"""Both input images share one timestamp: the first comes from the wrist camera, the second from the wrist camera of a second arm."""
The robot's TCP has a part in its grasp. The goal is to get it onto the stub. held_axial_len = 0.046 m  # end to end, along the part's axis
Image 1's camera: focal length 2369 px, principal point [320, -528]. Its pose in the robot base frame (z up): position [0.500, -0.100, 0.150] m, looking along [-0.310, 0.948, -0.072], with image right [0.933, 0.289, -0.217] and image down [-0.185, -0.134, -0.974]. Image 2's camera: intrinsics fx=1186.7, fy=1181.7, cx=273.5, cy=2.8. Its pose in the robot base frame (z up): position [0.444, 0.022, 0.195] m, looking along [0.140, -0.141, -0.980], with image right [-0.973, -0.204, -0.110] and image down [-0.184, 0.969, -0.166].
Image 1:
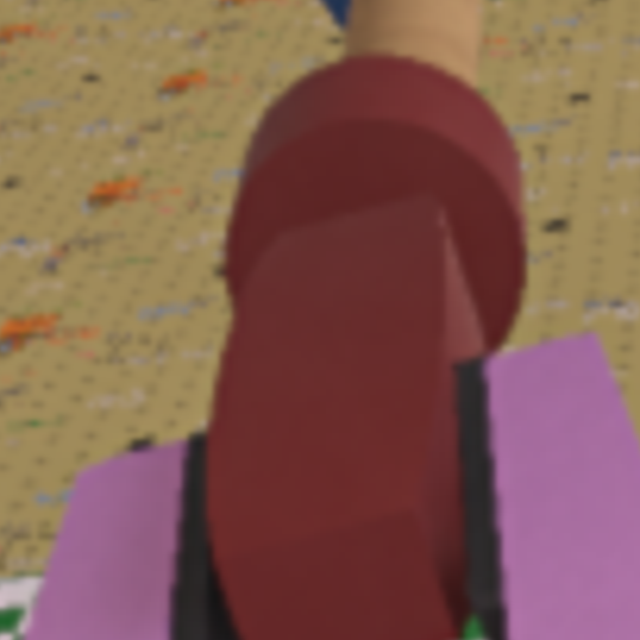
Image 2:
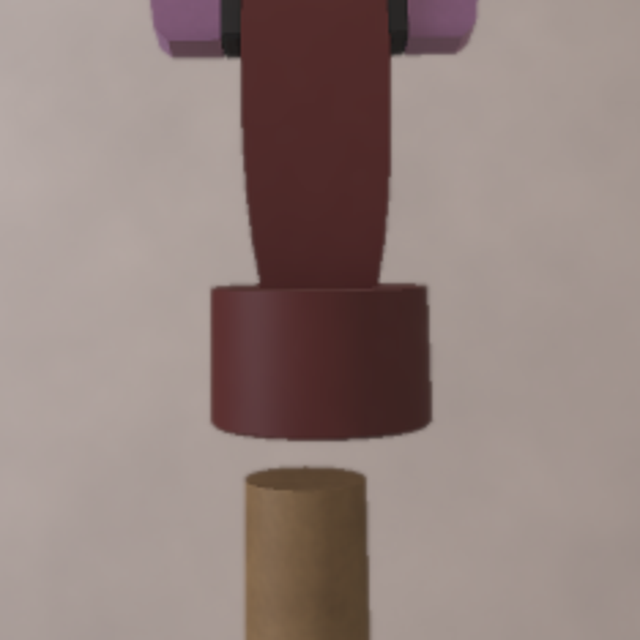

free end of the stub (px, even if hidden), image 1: [401, 147]
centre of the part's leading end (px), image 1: [382, 189]
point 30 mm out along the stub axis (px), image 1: [381, 366]
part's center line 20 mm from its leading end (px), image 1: [366, 335]
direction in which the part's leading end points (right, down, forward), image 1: [0.07, -0.11, 0.99]
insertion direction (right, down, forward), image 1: [0.07, -0.11, 0.99]
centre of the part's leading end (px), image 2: [321, 422]
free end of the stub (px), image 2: [305, 478]
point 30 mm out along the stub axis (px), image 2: [299, 113]
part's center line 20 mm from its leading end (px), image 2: [316, 180]
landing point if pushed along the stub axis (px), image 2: [322, 476]
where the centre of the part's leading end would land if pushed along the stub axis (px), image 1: [385, 163]
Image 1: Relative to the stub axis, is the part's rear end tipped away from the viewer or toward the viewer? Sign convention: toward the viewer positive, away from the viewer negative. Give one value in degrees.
0
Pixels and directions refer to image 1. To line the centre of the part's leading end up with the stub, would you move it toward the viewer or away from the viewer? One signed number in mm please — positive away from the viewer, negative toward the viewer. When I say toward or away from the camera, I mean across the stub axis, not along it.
-1
